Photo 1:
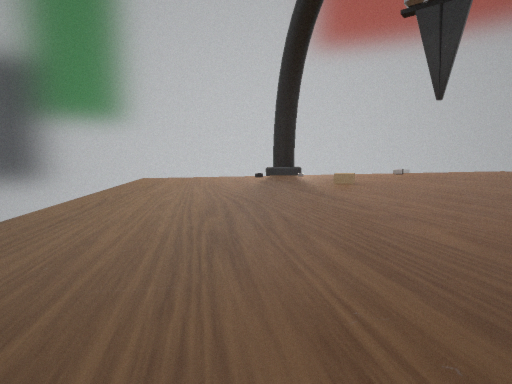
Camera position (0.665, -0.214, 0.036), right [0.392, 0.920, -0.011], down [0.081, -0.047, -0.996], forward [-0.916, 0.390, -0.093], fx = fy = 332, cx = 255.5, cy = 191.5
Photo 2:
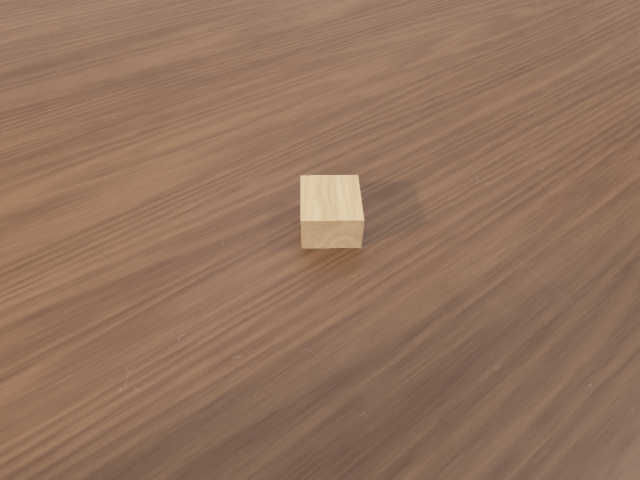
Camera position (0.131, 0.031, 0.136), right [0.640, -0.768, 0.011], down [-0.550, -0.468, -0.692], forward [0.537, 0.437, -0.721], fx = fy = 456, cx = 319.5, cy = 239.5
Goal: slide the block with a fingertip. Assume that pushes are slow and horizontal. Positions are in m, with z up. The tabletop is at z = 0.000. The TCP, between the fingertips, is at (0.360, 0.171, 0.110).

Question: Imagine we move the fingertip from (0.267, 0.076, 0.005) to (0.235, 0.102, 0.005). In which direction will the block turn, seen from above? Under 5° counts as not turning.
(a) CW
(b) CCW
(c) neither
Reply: a
